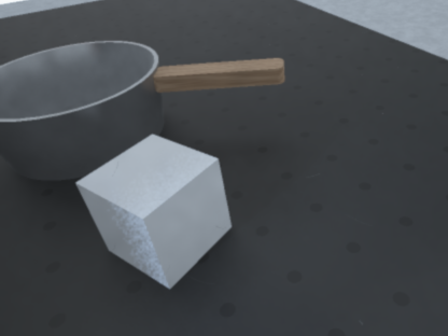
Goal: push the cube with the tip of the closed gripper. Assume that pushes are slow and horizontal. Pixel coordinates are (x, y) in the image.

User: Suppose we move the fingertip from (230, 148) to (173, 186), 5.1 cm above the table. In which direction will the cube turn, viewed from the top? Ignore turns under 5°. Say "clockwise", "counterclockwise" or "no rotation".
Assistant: clockwise
